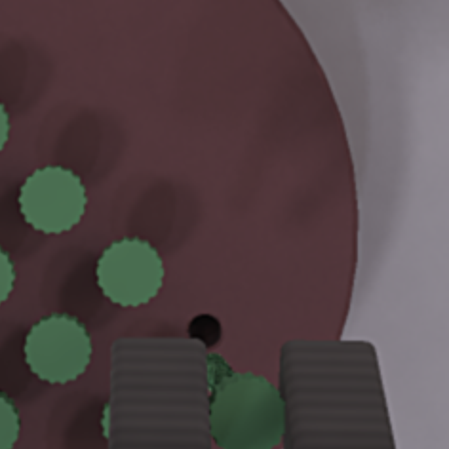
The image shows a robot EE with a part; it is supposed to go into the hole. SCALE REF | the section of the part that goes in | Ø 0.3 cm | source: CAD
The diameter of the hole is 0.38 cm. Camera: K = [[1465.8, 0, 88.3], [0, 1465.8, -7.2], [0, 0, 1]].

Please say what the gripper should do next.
Tilt the part's tail end 7.0° to the left, pivoting on its tip. Then guide it straight in.
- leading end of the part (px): (212, 367)
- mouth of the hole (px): (204, 331)
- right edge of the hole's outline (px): (222, 331)
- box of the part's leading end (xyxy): [197, 352, 226, 381]
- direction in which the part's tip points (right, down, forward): [-0.09, 0.01, 1.00]
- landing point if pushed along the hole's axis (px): (205, 332)
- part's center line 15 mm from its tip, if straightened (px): (220, 407)
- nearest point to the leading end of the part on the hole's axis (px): (211, 366)
